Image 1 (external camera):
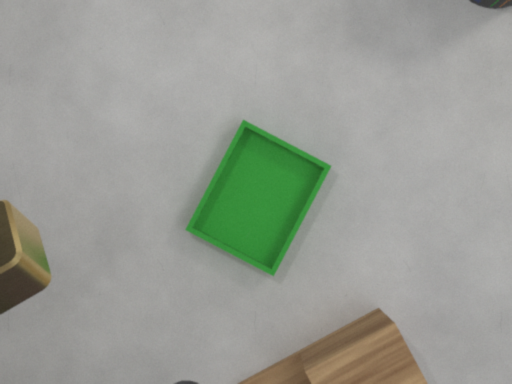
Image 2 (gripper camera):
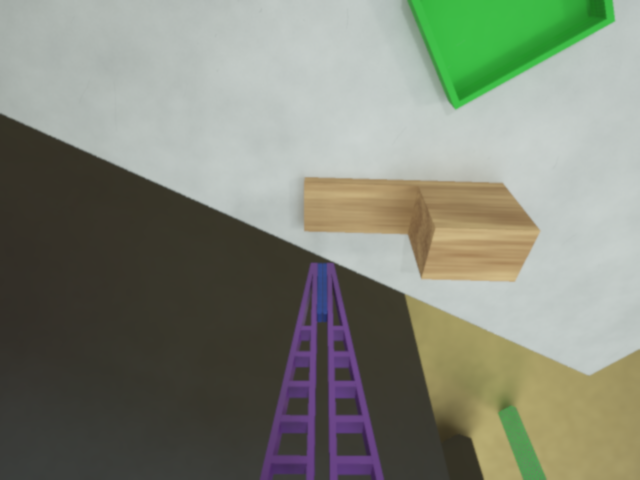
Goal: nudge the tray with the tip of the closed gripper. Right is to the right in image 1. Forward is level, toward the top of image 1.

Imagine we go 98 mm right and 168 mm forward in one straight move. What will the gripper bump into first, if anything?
Nothing
